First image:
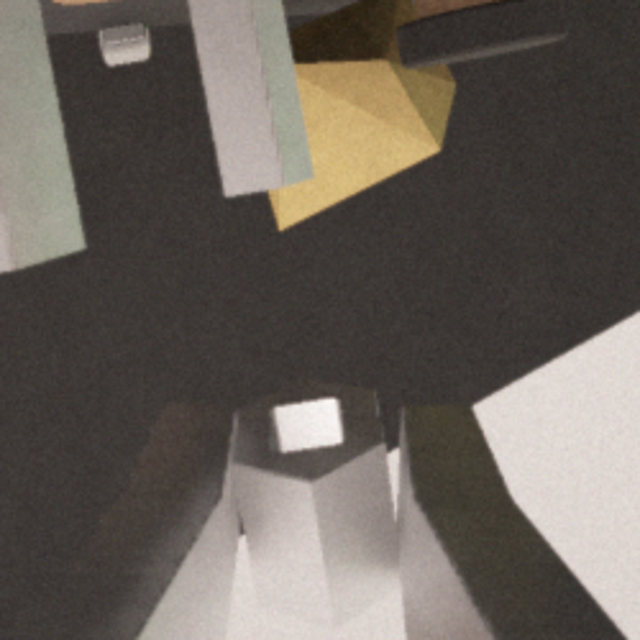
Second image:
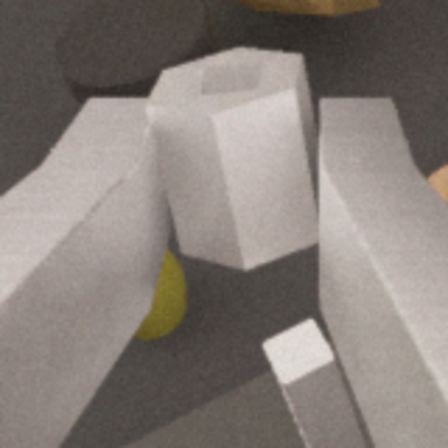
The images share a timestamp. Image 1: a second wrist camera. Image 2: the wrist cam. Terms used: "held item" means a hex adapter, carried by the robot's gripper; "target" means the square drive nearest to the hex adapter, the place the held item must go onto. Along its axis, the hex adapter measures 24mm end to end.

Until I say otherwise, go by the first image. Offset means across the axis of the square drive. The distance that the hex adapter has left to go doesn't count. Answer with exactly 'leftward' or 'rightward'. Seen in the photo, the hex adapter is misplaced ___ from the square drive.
leftward

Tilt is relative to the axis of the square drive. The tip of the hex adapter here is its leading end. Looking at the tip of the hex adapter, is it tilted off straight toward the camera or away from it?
Toward
